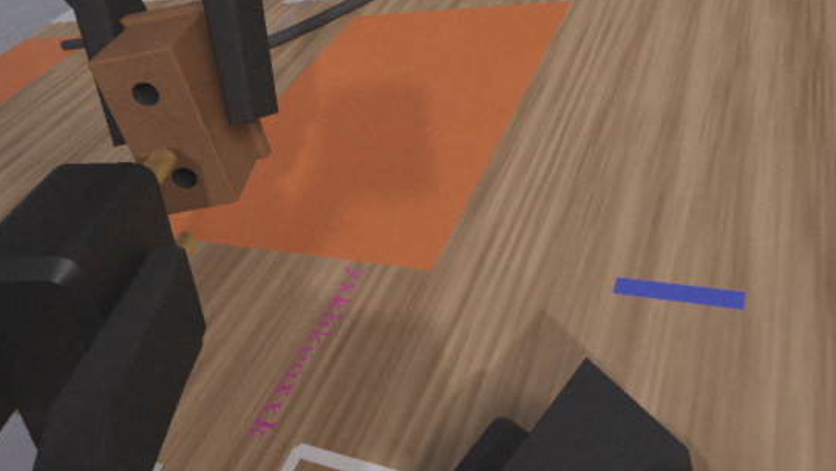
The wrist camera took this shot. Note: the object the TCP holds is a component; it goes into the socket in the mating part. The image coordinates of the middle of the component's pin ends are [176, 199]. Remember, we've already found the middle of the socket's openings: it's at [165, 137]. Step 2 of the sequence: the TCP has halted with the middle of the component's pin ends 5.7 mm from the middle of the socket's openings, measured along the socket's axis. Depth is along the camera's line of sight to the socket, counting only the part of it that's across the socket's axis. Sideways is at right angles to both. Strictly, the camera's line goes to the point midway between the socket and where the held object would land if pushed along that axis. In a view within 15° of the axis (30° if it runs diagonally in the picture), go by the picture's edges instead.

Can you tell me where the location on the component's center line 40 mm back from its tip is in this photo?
[67, 364]
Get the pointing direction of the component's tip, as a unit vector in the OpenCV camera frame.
[-0.01, -0.45, 0.89]
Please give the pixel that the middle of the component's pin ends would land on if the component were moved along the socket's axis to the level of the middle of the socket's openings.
[186, 182]
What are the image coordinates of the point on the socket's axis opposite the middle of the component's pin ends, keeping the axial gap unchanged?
[154, 152]
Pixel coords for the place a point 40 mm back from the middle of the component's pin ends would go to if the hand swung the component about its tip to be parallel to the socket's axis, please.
[77, 364]
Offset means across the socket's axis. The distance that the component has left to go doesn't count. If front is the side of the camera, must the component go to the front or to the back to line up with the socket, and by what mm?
To the front, 7 mm.
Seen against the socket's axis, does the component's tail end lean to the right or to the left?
left
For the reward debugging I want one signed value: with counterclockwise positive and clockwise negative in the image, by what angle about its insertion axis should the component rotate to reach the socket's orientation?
9°
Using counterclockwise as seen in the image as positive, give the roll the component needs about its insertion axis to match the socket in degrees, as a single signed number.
9
